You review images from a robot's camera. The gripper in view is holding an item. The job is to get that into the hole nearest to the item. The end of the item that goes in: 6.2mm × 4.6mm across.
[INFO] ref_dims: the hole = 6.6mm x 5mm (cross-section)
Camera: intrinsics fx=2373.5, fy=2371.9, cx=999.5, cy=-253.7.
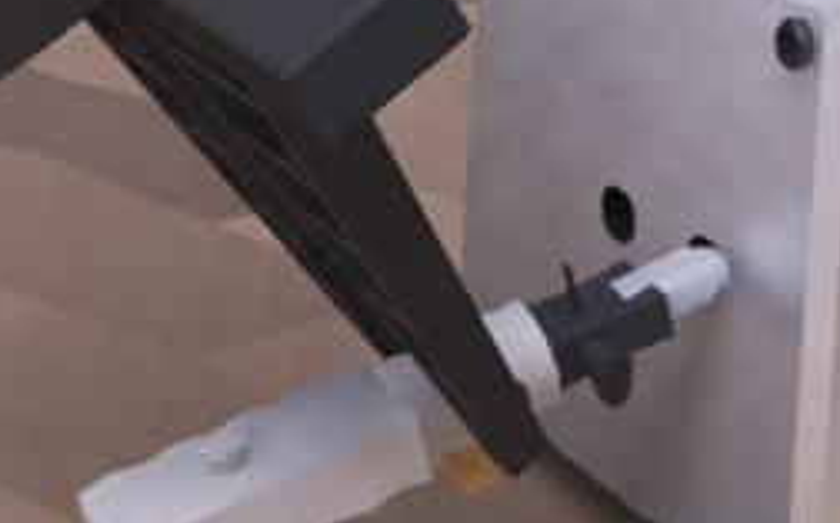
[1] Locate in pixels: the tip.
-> [719, 263]

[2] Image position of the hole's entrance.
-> [705, 266]

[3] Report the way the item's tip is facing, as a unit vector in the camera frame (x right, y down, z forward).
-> [0.81, -0.30, 0.51]

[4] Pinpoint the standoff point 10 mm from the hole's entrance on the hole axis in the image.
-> [611, 283]

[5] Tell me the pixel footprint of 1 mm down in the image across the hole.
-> 10.8

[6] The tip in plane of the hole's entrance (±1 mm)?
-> yes

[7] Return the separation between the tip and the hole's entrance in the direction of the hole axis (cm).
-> 0.09

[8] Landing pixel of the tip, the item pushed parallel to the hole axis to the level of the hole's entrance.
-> [727, 262]

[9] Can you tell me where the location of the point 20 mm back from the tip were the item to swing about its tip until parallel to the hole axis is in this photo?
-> [523, 298]

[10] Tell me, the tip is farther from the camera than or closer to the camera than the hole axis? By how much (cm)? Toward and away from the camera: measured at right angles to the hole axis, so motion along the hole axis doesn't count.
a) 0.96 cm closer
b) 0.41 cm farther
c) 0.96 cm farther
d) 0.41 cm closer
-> d

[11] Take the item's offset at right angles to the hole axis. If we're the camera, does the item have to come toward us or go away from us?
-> away from us

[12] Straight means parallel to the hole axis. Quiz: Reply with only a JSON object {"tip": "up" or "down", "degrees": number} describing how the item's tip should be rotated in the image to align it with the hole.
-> {"tip": "down", "degrees": 15}

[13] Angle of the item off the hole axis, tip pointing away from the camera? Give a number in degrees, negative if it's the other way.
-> -10

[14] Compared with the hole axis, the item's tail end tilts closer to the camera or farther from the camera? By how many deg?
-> 10° farther
